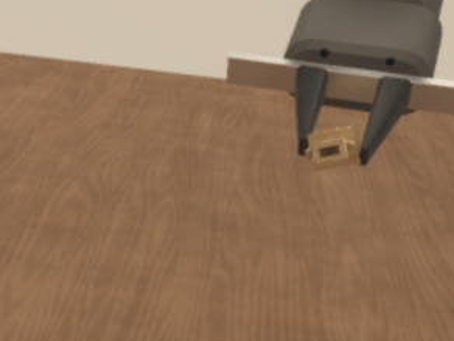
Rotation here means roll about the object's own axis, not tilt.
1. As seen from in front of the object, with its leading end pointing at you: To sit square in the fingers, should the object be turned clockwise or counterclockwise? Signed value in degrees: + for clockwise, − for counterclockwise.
20

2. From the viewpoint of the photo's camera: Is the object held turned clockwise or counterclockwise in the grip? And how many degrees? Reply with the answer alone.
20° counterclockwise

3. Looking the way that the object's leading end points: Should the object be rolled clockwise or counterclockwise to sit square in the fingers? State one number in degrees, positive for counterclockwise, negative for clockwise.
20

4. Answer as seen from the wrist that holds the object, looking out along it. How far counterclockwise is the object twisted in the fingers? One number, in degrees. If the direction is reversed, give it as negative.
-20
